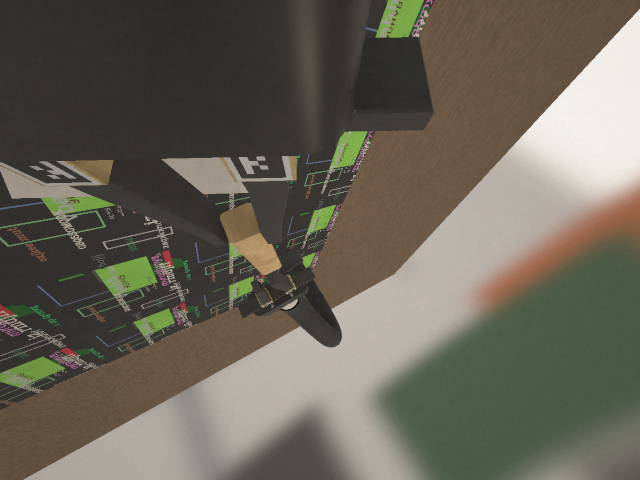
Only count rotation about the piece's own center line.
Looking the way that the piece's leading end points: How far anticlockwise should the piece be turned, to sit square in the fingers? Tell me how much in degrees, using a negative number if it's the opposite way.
-25
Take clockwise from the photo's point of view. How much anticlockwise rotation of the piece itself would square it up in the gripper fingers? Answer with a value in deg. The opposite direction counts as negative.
-25
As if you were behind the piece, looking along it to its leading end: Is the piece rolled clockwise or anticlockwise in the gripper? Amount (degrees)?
25 degrees anticlockwise
